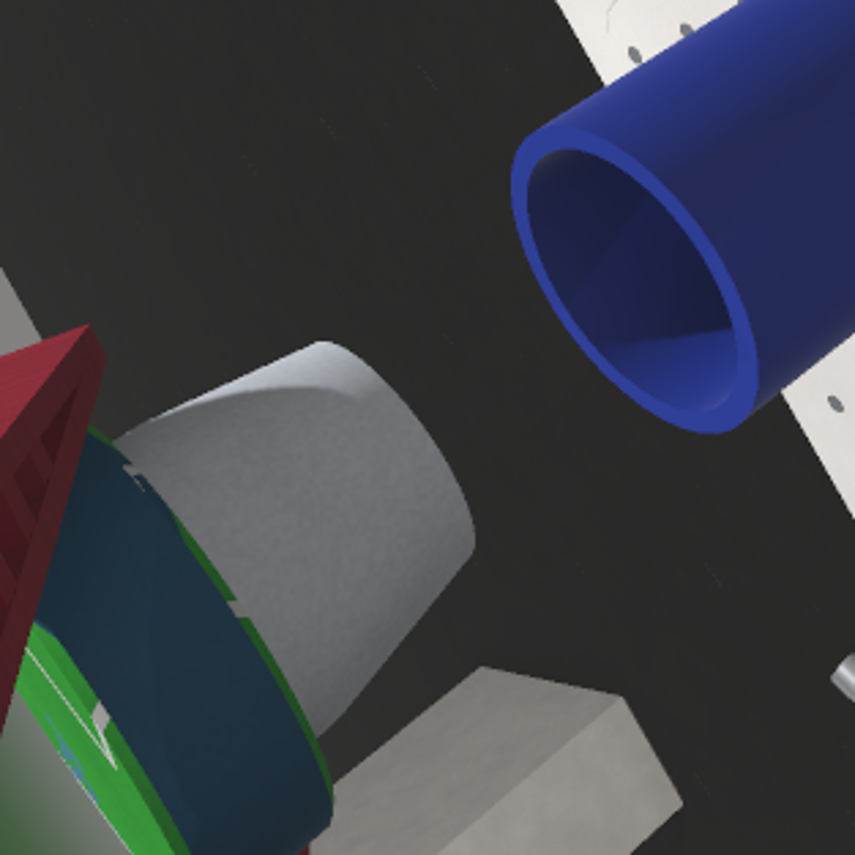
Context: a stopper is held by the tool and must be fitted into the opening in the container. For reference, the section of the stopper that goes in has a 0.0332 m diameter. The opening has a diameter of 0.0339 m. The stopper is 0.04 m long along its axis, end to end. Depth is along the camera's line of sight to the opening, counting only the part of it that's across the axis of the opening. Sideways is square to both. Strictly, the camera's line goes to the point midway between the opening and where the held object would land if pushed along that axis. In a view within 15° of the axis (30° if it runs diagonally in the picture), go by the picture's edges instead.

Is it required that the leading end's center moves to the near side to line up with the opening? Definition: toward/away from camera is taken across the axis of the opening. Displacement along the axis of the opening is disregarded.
No
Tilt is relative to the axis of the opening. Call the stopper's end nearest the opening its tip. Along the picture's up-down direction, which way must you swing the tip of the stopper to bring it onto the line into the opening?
Downward
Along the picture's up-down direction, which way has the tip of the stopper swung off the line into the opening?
Upward
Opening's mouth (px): (626, 281)
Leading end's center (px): (388, 450)
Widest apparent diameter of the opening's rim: 304 px
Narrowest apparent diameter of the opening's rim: 142 px
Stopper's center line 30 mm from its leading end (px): (142, 642)
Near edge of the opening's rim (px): (689, 237)
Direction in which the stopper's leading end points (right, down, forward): [0.75, -0.48, 0.45]
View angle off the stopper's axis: 72°
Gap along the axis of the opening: 3.68 cm
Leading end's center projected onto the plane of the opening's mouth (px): (649, 266)
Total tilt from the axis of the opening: 3°
